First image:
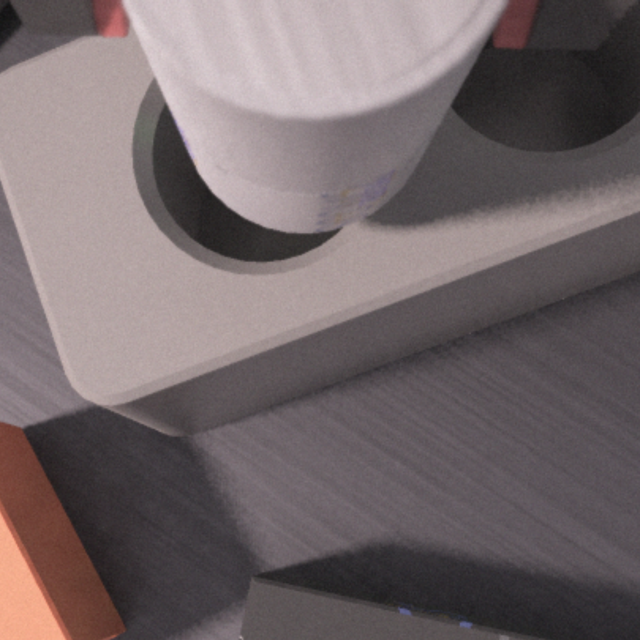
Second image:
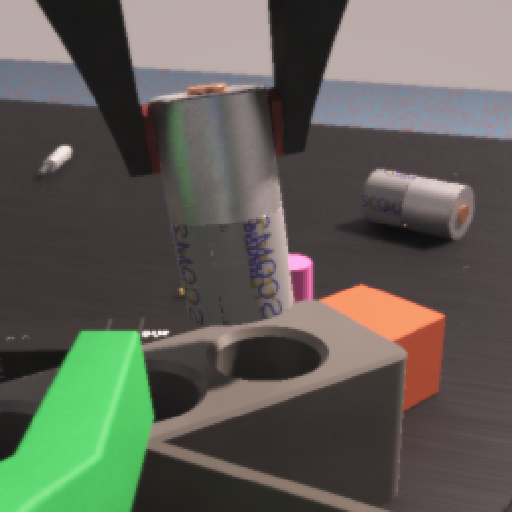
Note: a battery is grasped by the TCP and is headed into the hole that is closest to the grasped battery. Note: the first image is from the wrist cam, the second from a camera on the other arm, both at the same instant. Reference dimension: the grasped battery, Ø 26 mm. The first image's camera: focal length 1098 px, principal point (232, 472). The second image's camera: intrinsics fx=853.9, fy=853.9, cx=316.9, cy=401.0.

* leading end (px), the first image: (306, 107)
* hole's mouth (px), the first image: (262, 143)
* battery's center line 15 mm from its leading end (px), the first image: (308, 65)
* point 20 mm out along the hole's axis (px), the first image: (238, 72)
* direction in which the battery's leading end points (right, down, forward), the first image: [0.05, -0.08, 1.00]
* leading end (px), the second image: (241, 308)
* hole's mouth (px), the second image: (267, 352)
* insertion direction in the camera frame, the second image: [-0.01, 0.87, 0.50]
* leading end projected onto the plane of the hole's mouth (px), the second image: (243, 353)
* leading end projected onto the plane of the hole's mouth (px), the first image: (314, 148)

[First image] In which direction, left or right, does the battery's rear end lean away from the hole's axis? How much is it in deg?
3 degrees right

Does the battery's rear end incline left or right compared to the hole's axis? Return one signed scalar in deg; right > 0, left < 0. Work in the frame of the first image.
3

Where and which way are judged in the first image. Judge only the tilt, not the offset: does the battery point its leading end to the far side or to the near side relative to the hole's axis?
far side

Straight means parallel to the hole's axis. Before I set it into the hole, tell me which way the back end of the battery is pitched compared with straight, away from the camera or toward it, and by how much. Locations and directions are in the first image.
Toward the camera by 9°

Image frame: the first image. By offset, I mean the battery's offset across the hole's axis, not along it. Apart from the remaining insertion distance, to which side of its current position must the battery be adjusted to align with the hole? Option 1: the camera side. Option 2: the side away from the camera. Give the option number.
2
